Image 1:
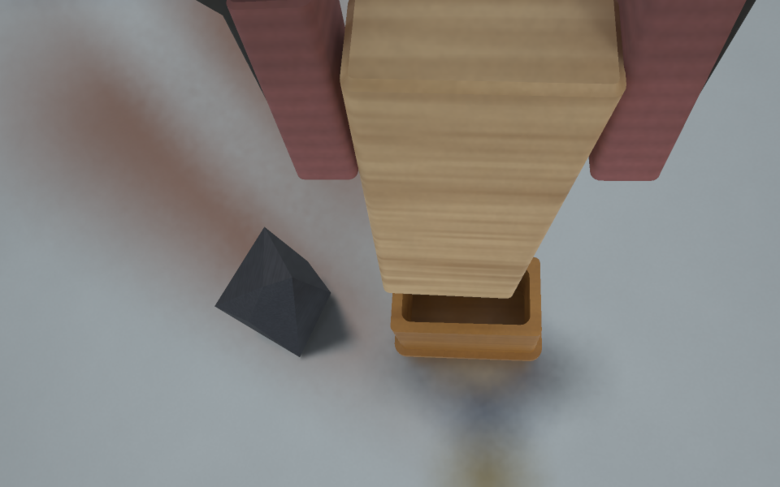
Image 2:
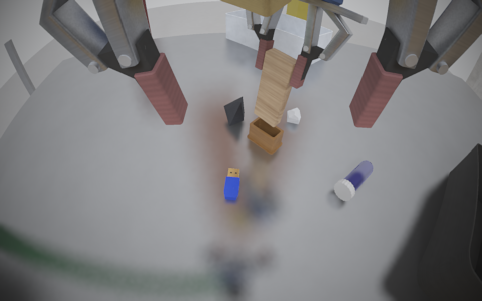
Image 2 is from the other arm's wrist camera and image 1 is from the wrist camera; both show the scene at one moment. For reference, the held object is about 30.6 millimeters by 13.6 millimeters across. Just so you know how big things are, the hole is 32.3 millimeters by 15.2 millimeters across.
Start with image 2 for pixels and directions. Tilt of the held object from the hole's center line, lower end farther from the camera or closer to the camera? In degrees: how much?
farther, 3 degrees
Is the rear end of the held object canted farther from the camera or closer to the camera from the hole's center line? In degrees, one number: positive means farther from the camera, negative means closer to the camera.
-3
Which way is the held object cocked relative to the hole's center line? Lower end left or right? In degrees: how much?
left, 5 degrees
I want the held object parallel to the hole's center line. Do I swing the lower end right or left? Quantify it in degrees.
right, 5 degrees
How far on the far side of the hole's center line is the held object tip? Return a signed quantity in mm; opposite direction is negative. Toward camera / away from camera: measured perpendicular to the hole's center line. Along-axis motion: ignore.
+4
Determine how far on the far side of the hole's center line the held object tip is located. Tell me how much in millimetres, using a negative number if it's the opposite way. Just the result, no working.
+4
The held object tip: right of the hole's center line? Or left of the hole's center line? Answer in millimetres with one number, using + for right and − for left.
-2
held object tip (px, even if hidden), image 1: (448, 269)
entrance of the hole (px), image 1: (465, 294)
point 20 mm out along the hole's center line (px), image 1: (462, 269)
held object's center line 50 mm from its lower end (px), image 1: (462, 174)
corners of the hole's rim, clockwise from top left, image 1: (404, 265), (529, 266), (530, 325), (401, 321)
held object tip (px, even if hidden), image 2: (266, 117)
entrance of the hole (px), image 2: (266, 127)
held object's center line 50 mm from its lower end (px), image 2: (275, 83)
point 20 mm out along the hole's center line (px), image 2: (268, 115)
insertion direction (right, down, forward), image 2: [-0.02, 0.62, 0.78]
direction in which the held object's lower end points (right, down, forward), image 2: [-0.09, 0.56, 0.82]
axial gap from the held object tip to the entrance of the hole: 12 mm
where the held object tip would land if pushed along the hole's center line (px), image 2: (265, 124)
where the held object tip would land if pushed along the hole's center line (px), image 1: (450, 283)
